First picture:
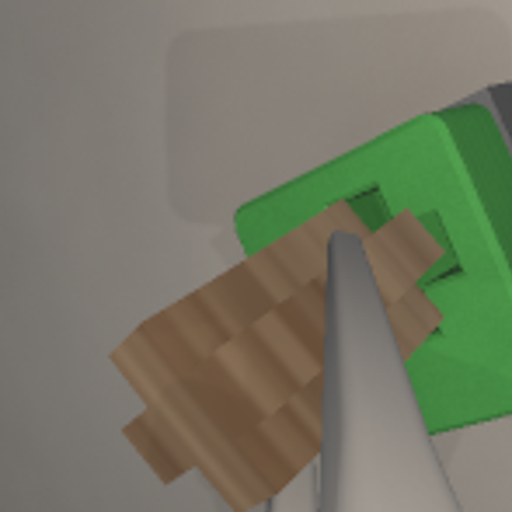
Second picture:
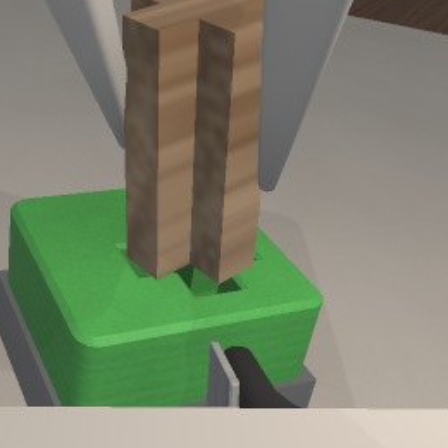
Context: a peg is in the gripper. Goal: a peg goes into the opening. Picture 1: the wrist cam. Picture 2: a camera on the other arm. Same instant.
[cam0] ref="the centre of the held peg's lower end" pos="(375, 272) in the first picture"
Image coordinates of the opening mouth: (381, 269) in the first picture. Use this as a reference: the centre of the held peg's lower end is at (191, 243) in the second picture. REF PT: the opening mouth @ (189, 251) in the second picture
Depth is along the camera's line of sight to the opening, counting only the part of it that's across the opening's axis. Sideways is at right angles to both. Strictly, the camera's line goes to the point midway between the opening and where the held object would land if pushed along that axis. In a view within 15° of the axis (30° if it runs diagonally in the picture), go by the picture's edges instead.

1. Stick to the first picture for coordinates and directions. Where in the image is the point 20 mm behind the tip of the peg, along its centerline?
(308, 328)
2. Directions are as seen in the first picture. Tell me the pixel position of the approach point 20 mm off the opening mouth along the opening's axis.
(308, 306)
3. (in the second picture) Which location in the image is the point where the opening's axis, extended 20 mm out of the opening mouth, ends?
(207, 158)
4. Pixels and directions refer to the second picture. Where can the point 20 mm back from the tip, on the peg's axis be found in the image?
(195, 150)
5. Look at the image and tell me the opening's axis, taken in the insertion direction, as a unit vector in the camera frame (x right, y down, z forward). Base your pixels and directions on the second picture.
[-0.11, 0.84, 0.53]
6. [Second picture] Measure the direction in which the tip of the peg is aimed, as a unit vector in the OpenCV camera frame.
[0.02, 0.82, 0.57]
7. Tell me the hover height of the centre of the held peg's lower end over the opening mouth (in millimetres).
1.9
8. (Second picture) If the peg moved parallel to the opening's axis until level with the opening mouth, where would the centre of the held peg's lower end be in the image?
(189, 251)
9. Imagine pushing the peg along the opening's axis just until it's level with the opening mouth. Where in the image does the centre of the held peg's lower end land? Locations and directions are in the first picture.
(381, 269)
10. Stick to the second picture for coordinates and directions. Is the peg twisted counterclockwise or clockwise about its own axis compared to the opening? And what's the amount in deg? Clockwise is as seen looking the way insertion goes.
16 degrees counterclockwise
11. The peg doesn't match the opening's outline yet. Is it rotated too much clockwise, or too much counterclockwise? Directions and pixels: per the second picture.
It's rotated too much counterclockwise.
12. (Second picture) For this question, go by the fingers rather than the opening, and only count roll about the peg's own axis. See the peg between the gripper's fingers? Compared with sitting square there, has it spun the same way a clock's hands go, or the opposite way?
It has spun the same way as a clock's hands, by 29°.
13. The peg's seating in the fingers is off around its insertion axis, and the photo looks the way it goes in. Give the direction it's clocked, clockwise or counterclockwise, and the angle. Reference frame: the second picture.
clockwise, 29°
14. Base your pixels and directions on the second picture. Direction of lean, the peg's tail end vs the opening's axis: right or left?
Left
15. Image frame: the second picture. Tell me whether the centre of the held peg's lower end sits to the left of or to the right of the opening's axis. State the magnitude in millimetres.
0.0 mm
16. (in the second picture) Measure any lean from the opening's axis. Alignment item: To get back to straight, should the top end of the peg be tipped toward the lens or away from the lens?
The top end should be tipped 4° away from the lens.
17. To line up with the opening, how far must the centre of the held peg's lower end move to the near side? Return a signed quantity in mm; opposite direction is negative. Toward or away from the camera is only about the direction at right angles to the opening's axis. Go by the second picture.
0.0
